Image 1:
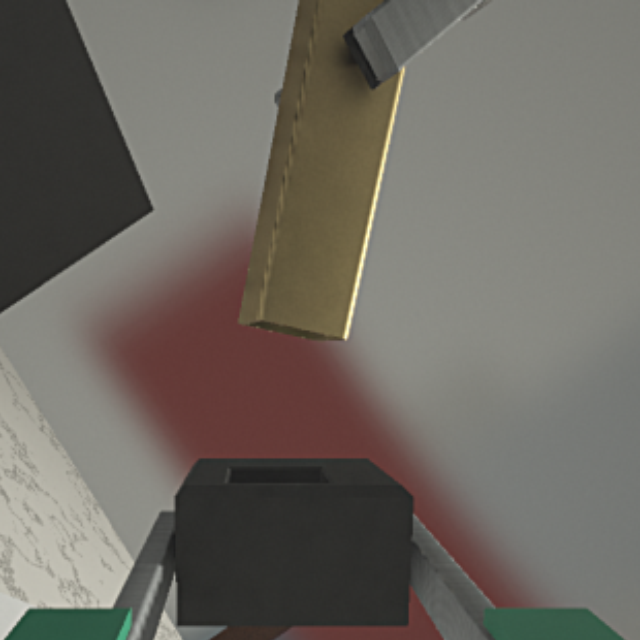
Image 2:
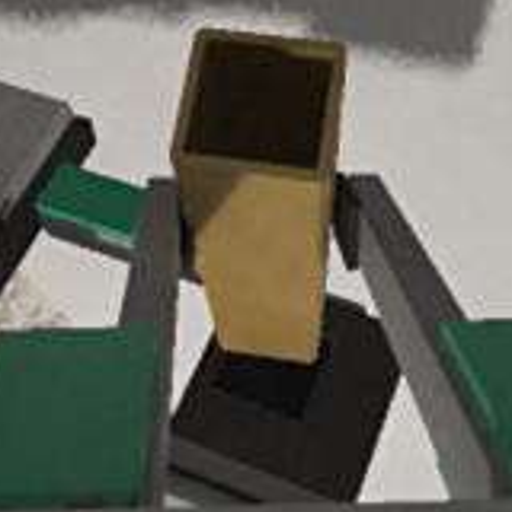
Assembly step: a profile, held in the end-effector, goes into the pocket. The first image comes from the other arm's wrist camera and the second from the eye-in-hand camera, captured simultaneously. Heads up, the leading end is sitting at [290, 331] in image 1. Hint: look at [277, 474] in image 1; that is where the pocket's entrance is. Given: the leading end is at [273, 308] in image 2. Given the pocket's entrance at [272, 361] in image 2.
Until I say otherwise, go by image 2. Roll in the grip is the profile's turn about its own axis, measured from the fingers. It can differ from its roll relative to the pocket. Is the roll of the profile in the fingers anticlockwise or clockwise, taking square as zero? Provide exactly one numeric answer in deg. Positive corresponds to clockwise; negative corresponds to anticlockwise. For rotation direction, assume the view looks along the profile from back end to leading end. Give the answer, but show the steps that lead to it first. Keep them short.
Across its leading end, its midline runs from [225, 301] to [321, 315]
Square in the fingers, that would run from [225, 310] to [322, 306]
So it's rolled about 11° clockwise
So: 11
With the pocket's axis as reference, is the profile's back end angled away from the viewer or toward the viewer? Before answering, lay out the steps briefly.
Leading end at [273, 308]
50 mm back along its center line: [267, 219]
If it were straight, that would be at [281, 169]
The difference has a component of 48.2 px toward the viewer
At about 5.04 px/mm, that's 48.2 / 5.04 = 9.6 mm
Its back end leans asin(9.6 / 50) = 11° that way, so its leading end points away from the viewer
So: toward
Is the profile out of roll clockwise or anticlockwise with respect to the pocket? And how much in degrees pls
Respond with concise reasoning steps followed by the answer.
Across its leading end, its midline runs from [225, 301] to [321, 315]
Matched to the pocket, that would run from [228, 291] to [319, 326]
So it's rolled about 13° anticlockwise
So: 13° anticlockwise
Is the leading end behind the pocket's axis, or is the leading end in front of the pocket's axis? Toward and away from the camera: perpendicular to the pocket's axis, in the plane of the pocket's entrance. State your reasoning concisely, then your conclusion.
Image 2: leading end at [273, 308], pocket at [272, 361]
Image 1: leading end at [290, 331], pocket at [277, 474]
Let g be the gap along the axis, d the offset away from image 2's camera, and s the offset to the right in image 2
s ≈ -0.6 mm
In image 2 it looks 10.8 mm out along the axis: 0.42 g + 0.91 d = 10.8
In image 1 it looks 31.2 mm out along the axis: 0.99 g - 0.06 d + 0.15 s = 31.2
Solving: g = 31.4 mm, d = -2.6 mm
So: in front
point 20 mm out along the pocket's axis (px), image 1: [278, 384]
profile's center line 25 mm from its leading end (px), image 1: [313, 212]
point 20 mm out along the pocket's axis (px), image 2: [275, 323]
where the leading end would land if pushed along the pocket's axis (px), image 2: [269, 371]
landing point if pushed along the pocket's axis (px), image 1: [288, 474]
